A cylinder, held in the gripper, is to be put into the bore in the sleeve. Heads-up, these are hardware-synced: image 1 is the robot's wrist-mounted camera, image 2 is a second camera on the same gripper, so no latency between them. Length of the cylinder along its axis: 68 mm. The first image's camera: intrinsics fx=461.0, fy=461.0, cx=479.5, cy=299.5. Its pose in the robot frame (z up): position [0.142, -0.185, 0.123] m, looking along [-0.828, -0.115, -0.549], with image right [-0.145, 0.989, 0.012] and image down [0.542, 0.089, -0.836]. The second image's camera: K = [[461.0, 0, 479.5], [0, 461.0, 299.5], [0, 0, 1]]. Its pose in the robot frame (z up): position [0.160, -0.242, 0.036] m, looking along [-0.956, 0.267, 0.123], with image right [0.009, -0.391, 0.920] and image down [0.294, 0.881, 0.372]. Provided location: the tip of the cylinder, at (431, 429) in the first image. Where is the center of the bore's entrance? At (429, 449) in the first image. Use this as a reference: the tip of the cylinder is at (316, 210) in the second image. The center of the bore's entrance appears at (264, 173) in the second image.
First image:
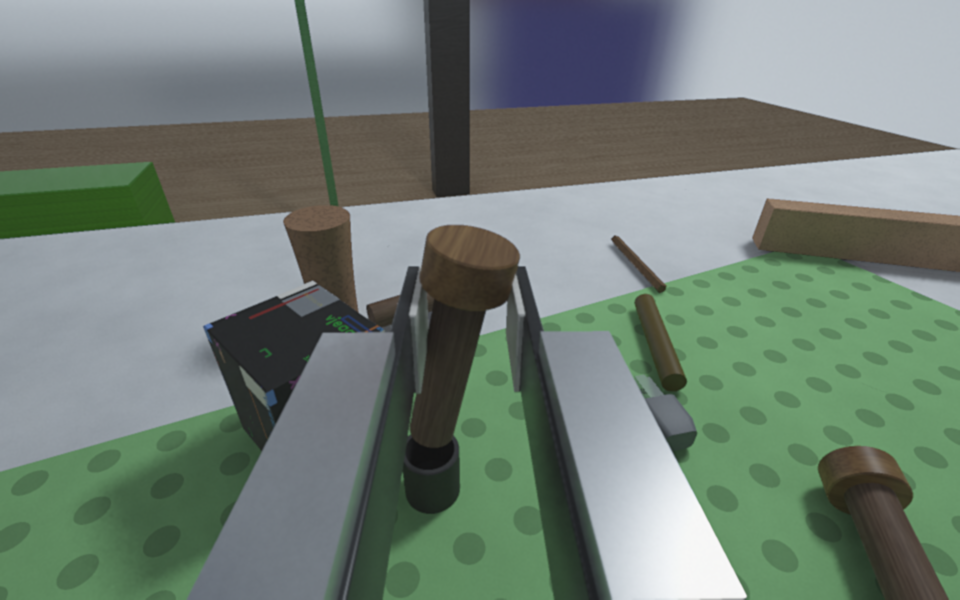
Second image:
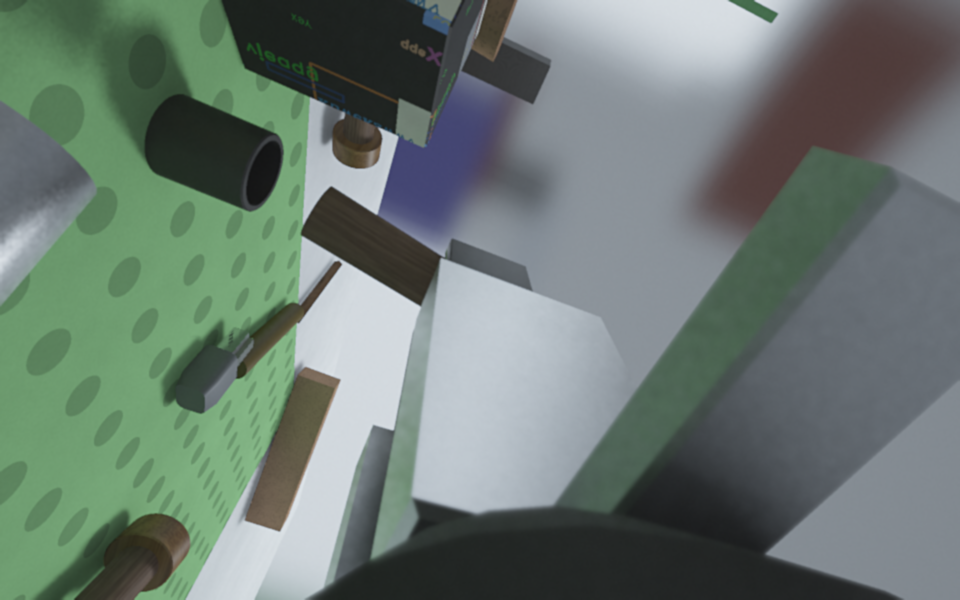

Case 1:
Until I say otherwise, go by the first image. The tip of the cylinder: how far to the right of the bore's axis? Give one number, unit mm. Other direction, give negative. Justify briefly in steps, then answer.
Tip at (431, 429), bore at (429, 449)
Gap along the axis ≈ 16.4 mm
Pushed straight in, it lands at (434, 461)
Its miss has a component of 3.2 px to the right
Scale that way ≈ 2.85 px/mm
Offset = 3.2 / 2.85 = 1.1 mm
=> 1.1
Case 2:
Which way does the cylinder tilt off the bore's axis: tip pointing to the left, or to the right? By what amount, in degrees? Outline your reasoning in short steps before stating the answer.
Tip at (431, 429)
50 mm back along its center line: (460, 303)
If it were straight, that would be at (423, 303)
The difference has a component of 37.3 px to the right
At about 3.68 px/mm, that's 37.3 / 3.68 = 10.1 mm
Its rear end leans asin(10.1 / 50) = 12° that way, so its tip points to the left
=> left, 12°
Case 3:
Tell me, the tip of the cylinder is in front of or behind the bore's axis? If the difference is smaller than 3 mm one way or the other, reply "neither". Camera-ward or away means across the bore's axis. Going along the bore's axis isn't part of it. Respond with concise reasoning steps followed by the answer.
The first image: tip at (431, 429), bore at (429, 449)
The second image: tip at (316, 210), bore at (264, 173)
Let g be the gap along the axis, d the offset away from the first image's camera, and s the offset to the right in the first image
s ≈ 1.1 mm
In the first image it looks 6.0 mm out along the axis: 0.63 g + 0.78 d = 6.0
In the second image it looks 13.8 mm out along the axis: 0.93 g + 0.32 d + 0.17 s = 13.8
Solving: g = 16.6 mm, d = -5.7 mm
=> in front
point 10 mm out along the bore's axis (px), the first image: (428, 430)
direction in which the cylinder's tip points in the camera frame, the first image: [-0.21, 0.84, 0.51]
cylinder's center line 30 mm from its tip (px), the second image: (418, 273)
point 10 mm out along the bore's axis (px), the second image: (302, 189)
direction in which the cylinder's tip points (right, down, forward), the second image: [-0.83, -0.51, -0.23]
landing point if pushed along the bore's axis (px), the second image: (252, 184)
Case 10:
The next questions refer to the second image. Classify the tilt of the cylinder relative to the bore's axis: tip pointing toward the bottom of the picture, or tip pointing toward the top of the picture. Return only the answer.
up
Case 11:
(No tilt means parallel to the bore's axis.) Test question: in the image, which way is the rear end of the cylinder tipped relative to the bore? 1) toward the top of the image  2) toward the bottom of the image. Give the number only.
2
